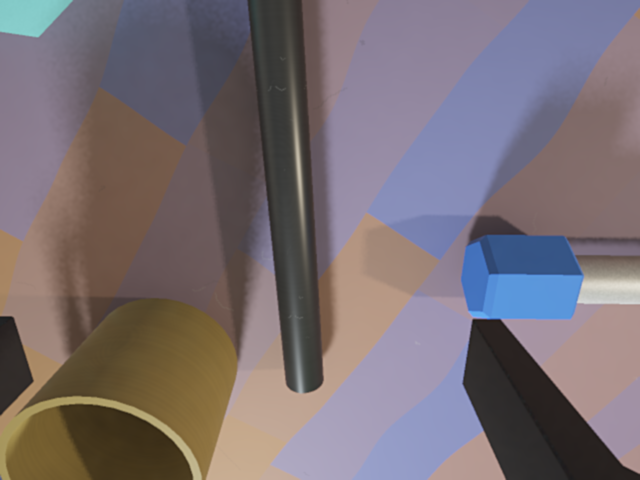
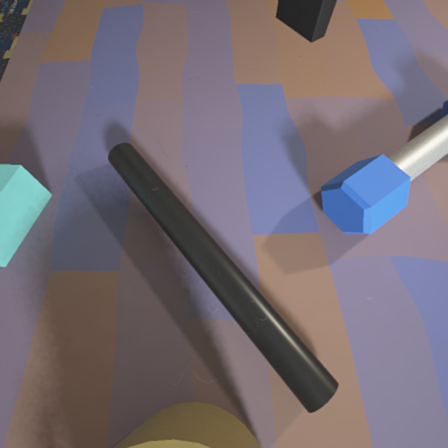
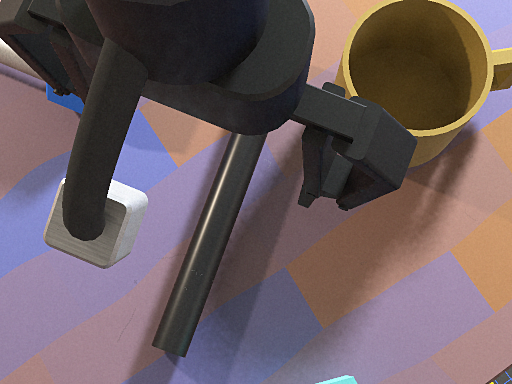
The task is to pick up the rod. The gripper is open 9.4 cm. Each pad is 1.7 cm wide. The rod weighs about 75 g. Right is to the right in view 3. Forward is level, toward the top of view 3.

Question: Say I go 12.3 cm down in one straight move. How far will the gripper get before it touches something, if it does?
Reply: All the way
